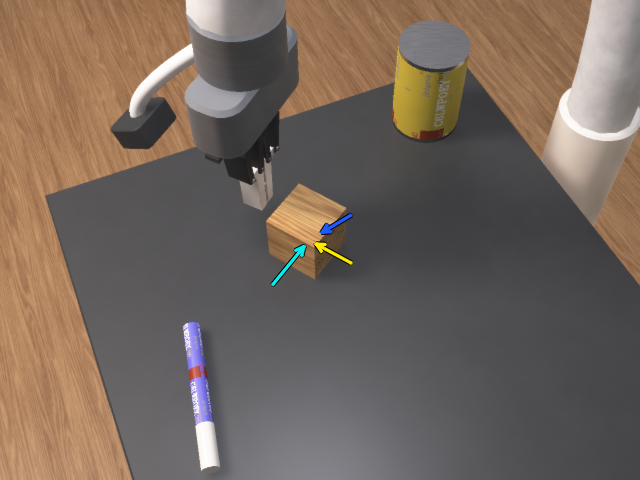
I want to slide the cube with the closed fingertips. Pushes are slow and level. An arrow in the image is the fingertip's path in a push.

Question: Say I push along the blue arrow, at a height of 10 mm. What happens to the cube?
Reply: It slides along with almost no turn.
